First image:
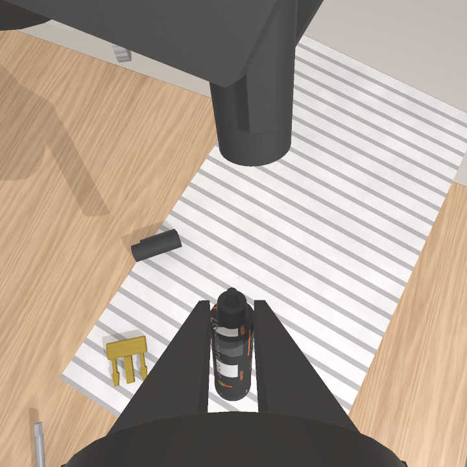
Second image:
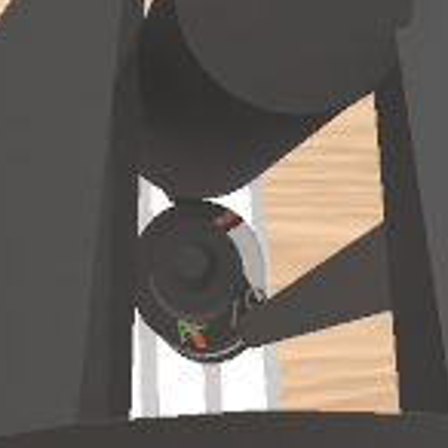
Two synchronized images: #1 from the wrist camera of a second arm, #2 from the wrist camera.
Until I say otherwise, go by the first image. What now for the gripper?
Swing the grasped part's back end 5 degrees to the right and 9 degrees away from the viewer, pivoting on its leading end. Shift the grasped part 6 mm to the left and 7 mm away from the viewer. Then guide it straight on.
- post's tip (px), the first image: [231, 291]
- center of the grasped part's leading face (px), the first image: [254, 144]
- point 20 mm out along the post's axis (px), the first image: [231, 254]
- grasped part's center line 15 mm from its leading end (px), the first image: [251, 84]
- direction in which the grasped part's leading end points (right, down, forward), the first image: [0.10, 0.64, 0.76]
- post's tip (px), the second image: [192, 261]
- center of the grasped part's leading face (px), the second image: [199, 105]
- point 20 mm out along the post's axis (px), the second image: [185, 246]
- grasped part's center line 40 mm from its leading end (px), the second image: [273, 14]
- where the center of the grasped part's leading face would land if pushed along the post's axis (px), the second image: [217, 191]
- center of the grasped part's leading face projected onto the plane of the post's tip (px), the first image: [247, 306]
